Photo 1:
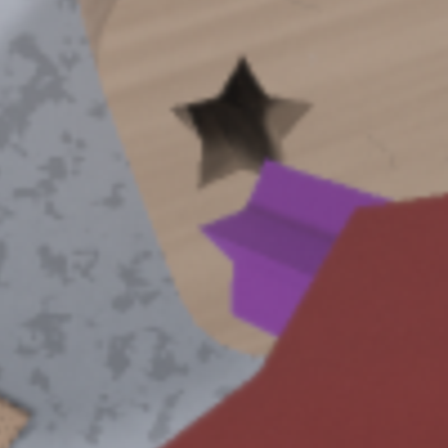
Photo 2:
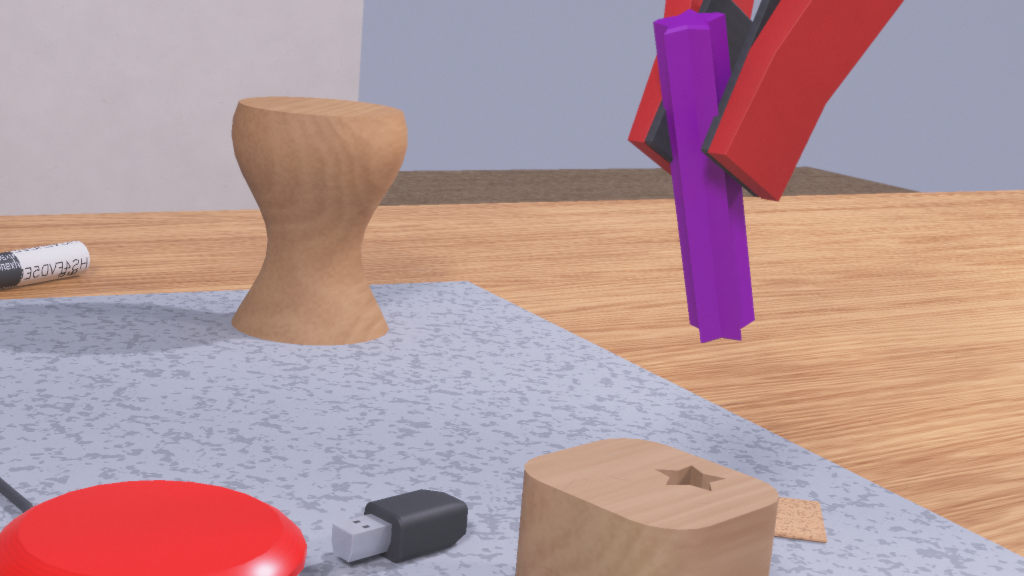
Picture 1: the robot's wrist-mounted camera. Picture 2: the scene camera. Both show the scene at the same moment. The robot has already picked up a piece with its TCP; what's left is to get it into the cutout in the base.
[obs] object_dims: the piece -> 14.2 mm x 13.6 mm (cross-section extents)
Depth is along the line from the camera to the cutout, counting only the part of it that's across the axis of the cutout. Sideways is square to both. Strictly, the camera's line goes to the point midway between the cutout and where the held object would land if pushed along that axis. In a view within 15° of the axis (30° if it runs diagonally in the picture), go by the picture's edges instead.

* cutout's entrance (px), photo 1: (242,128)
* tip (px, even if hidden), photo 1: (266,239)
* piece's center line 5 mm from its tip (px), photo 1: (295,251)
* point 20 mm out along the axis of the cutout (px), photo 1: (277,190)
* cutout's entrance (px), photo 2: (690,477)
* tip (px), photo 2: (722,329)
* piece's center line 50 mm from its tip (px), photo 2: (698,118)
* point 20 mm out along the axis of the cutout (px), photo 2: (699,391)
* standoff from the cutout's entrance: 3.41 cm
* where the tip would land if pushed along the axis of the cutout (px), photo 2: (705,476)
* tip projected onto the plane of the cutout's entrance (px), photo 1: (208,125)
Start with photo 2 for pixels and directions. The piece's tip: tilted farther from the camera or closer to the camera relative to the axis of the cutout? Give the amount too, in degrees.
farther, 17.4°
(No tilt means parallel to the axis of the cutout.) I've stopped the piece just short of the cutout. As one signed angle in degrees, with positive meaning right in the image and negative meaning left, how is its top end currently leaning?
-11.0°
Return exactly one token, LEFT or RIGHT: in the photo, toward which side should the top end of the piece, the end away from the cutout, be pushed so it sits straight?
RIGHT
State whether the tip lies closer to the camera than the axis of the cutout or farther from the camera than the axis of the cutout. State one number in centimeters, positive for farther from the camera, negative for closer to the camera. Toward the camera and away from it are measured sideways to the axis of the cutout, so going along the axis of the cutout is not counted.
0.18
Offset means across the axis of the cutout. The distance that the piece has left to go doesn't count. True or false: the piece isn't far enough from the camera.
False
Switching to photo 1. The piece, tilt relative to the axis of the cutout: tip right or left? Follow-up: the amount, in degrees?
left, 20.4°
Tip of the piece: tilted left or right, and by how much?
Left by 20.4°
